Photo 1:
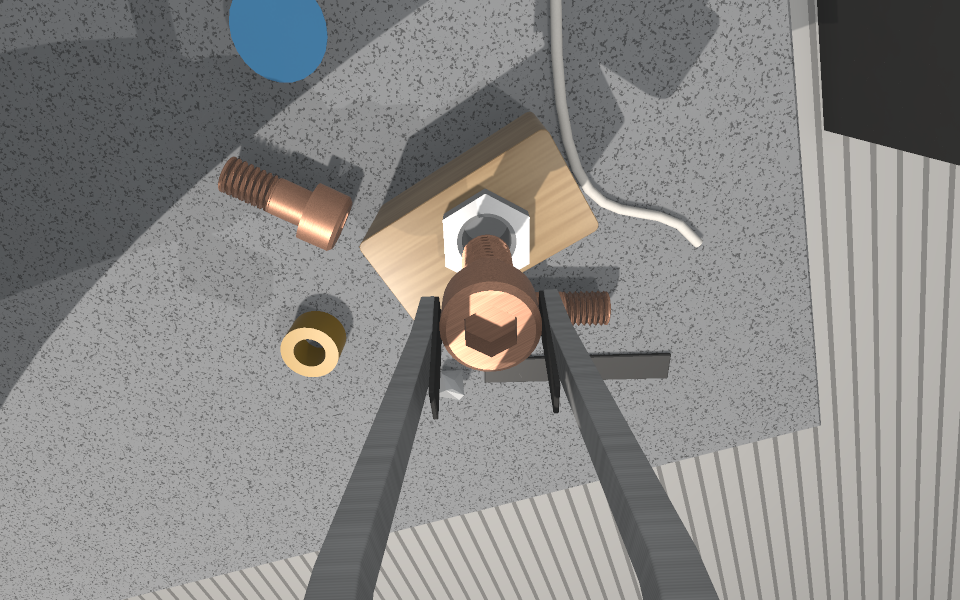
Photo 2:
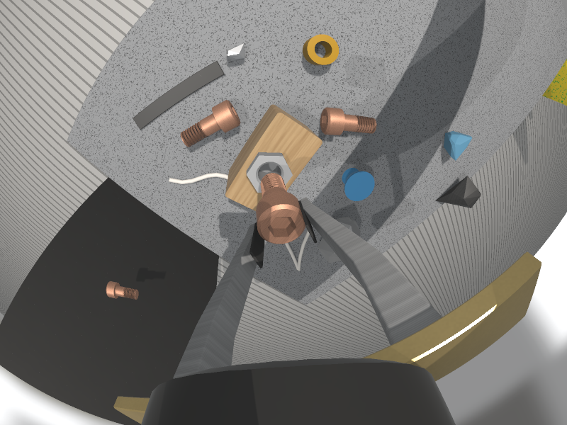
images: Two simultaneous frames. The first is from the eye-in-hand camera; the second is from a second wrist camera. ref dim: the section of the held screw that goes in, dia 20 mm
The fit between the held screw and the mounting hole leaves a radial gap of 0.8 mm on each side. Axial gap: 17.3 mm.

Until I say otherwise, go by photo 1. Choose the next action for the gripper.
It's lined up and straight, so push it straight in.
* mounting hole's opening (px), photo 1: (486, 242)
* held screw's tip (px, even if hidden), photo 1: (486, 257)
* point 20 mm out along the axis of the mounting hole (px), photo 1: (487, 259)
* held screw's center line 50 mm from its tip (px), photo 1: (489, 313)
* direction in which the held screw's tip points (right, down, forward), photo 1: [0.00, -0.44, 0.90]
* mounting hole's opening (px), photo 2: (269, 174)
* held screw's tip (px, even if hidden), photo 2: (272, 183)
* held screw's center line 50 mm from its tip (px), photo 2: (279, 216)
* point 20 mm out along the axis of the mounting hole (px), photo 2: (272, 184)
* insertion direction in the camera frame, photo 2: [-0.14, -0.55, 0.82]
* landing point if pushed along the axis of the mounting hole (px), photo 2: (270, 174)
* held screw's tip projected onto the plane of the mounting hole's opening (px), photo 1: (486, 242)
